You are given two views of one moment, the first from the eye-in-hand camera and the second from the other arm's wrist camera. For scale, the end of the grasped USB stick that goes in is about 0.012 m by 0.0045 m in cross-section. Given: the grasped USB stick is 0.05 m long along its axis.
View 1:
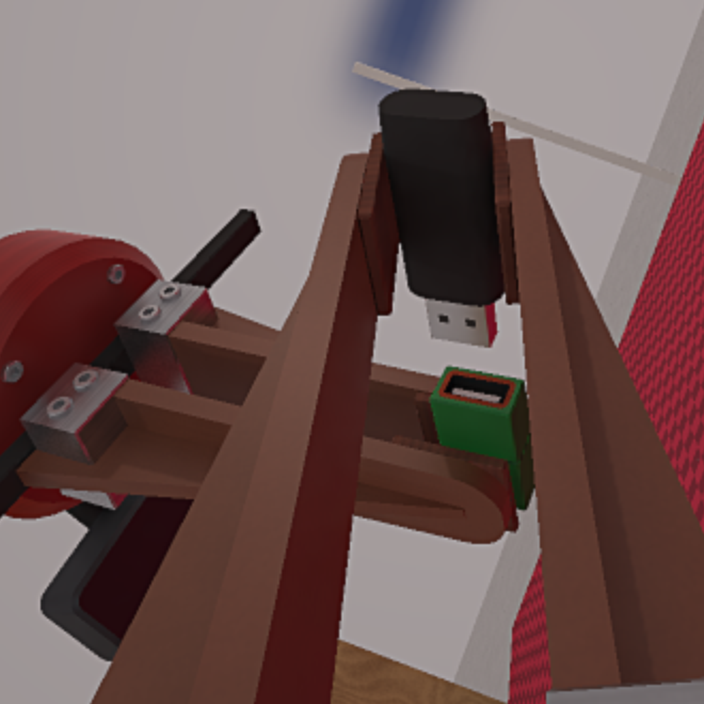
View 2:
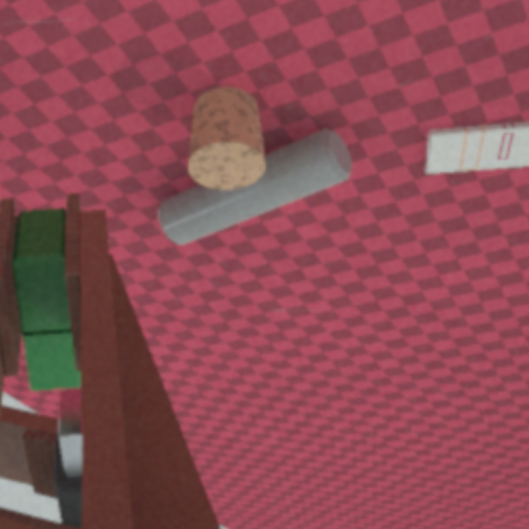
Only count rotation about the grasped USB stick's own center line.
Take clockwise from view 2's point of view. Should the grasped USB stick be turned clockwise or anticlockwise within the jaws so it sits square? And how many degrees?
clockwise, 20 degrees
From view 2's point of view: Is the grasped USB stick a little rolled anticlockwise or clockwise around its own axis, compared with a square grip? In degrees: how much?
anticlockwise, 20 degrees
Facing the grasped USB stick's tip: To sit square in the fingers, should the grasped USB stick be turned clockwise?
yes
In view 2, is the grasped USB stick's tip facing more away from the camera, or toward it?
toward
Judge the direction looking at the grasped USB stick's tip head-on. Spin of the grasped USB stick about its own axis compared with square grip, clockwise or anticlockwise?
anticlockwise
